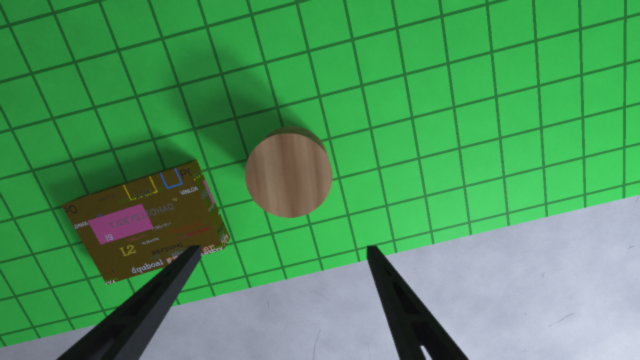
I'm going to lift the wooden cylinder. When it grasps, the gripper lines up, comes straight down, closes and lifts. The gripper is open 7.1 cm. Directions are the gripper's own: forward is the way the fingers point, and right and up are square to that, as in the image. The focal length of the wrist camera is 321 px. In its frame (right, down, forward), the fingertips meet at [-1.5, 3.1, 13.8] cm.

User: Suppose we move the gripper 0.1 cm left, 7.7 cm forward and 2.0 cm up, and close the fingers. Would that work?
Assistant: Yes
